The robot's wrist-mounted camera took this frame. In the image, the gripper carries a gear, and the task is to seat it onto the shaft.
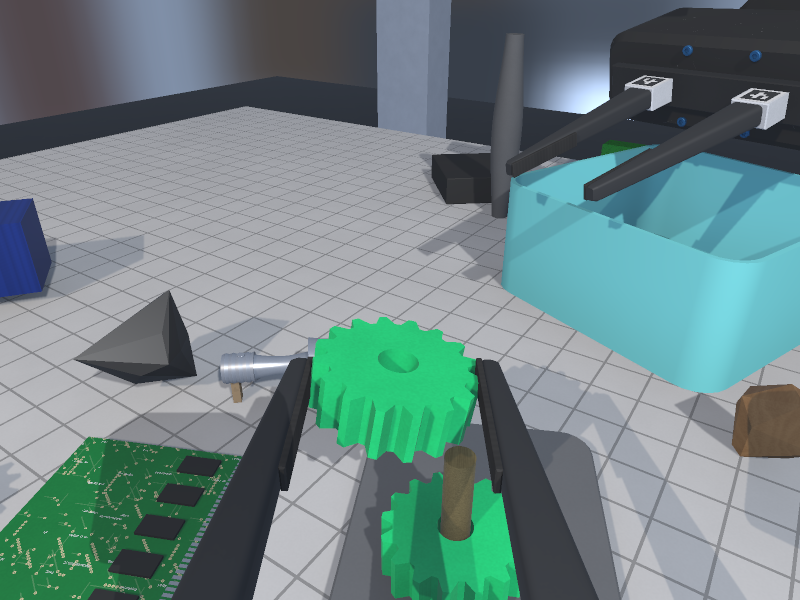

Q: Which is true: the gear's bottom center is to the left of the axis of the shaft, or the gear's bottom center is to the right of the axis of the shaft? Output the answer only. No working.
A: Left
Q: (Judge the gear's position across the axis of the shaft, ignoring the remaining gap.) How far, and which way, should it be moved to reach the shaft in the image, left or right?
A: 19 mm right
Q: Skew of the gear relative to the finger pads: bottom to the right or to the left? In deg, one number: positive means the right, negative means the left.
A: -8.8
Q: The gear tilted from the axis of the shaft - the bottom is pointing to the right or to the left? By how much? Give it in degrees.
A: Left, 8.8 degrees
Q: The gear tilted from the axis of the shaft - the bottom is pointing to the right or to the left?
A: Left
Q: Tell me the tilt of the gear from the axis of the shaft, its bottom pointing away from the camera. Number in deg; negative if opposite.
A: -0.9
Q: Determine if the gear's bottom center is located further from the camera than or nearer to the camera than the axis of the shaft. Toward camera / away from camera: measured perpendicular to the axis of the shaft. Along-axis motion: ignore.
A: Further
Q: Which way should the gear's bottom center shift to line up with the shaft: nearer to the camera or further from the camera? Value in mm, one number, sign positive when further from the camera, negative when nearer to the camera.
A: -5
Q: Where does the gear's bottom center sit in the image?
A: [390, 404]
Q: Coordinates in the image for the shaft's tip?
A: [460, 457]
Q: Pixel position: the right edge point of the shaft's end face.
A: [476, 457]
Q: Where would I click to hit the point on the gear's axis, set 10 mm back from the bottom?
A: [395, 373]
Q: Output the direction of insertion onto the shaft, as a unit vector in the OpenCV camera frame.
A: [-0.01, 0.88, 0.48]
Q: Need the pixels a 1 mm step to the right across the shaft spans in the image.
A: 3.7
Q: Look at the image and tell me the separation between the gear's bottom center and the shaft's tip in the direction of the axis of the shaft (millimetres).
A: 13 mm
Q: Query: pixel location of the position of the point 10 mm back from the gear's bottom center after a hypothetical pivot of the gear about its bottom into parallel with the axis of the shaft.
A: [390, 373]
